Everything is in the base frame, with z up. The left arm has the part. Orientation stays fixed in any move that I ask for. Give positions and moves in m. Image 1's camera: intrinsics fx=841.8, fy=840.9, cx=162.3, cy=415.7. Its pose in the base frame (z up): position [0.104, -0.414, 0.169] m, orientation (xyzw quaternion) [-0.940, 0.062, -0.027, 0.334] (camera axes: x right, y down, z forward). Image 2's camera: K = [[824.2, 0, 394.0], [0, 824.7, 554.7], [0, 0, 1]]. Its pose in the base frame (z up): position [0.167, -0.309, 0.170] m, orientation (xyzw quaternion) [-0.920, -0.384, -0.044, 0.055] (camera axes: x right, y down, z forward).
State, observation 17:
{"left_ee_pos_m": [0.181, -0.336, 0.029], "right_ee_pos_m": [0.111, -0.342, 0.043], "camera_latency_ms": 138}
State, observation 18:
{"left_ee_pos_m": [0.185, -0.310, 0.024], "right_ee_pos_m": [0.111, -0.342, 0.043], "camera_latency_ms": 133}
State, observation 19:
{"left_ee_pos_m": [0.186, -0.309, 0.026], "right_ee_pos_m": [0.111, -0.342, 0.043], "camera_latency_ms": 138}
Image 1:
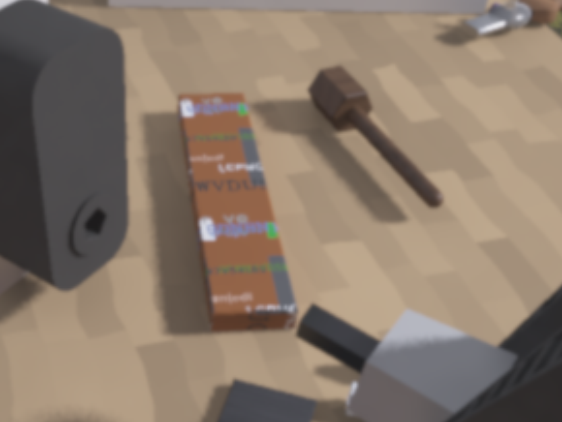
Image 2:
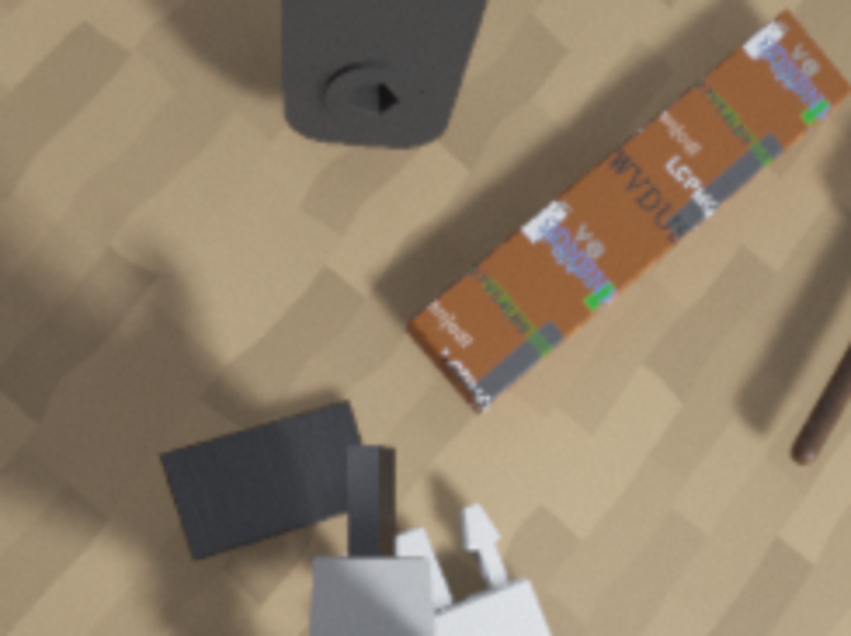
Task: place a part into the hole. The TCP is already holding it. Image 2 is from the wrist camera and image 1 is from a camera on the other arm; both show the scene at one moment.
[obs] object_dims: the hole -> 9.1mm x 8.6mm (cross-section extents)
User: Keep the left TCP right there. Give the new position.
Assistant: [0.186, -0.309, 0.026]

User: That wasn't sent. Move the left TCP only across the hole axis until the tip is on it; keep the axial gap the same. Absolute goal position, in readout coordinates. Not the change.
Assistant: [0.186, -0.309, 0.021]
